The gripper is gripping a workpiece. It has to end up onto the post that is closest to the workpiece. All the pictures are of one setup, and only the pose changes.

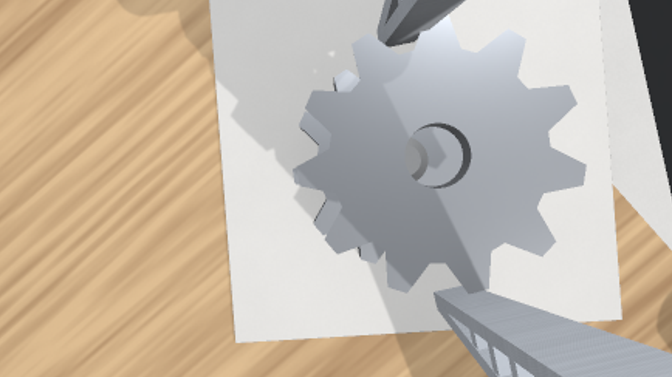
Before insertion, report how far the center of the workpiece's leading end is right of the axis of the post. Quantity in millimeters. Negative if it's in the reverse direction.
+3.8
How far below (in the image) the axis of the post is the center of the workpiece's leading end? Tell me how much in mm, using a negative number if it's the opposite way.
-0.6
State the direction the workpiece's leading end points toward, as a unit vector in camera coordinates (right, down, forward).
[0.15, -0.02, 0.99]

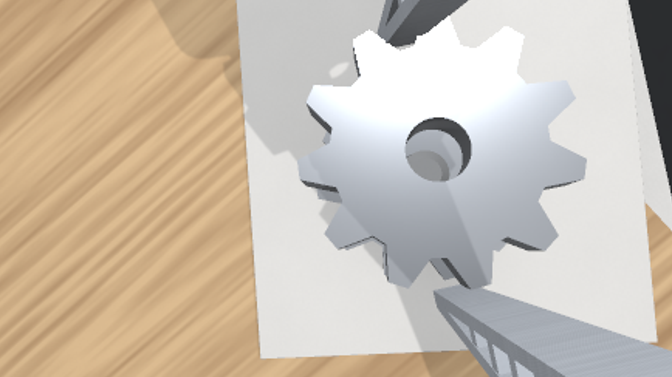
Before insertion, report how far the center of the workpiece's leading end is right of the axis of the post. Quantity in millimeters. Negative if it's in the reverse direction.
+0.1
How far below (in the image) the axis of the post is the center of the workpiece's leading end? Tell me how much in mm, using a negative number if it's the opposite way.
-2.4
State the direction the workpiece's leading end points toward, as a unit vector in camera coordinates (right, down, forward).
[0.13, 0.09, 0.99]

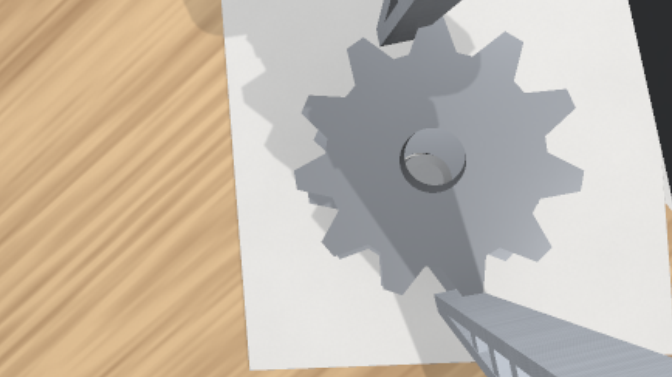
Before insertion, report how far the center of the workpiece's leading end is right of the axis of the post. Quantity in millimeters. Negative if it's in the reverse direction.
+1.7
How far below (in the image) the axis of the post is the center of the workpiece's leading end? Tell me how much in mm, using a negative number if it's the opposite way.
-5.5
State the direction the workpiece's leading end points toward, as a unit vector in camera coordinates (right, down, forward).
[0.24, -0.10, 0.97]

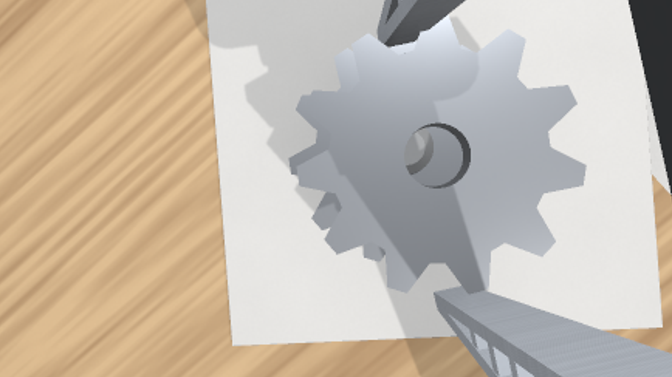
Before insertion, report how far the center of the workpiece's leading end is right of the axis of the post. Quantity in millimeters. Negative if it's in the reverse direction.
+5.5
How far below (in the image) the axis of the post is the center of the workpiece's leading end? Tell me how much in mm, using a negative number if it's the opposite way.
+2.1
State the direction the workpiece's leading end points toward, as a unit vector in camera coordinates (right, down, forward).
[0.15, -0.02, 0.99]

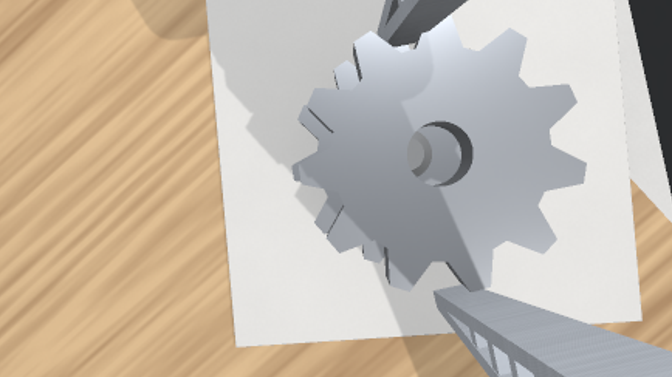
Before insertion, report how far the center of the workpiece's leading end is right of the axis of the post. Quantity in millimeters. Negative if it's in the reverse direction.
+4.2
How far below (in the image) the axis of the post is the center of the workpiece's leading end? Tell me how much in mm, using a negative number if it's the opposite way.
+0.7
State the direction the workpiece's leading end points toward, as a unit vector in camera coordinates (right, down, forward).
[0.10, -0.01, 1.00]

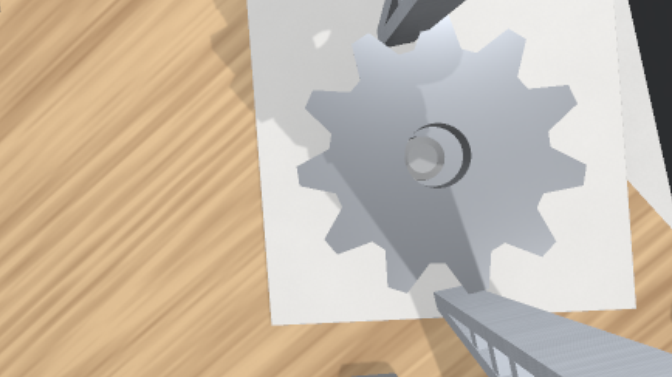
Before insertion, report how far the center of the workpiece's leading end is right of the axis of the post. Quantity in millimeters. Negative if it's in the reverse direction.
0.0
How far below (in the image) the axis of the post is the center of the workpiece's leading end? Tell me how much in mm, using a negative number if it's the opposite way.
0.0
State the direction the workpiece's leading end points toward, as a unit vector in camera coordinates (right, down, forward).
[0.15, -0.02, 0.99]

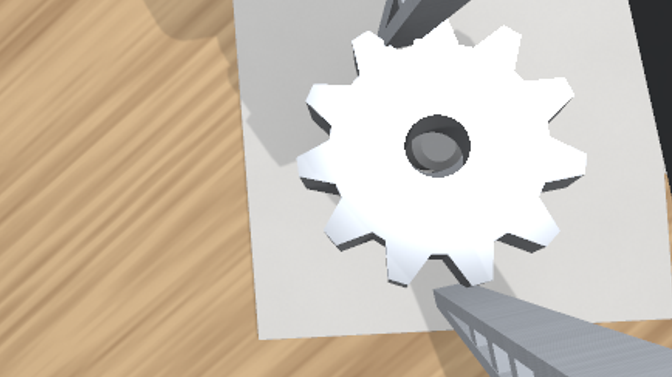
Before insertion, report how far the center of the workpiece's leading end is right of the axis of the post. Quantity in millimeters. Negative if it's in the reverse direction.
-2.2
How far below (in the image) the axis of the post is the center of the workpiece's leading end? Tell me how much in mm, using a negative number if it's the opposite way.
+3.9
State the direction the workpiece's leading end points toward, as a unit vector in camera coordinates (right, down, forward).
[0.15, 0.18, 0.97]

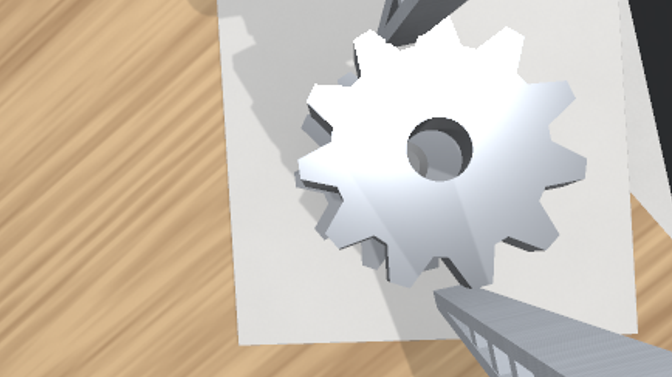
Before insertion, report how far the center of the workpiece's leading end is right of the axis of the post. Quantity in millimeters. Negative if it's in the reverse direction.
+5.6
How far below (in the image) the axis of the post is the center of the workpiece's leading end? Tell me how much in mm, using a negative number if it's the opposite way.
-1.4
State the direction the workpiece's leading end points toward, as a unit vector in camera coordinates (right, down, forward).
[0.11, 0.11, 0.99]
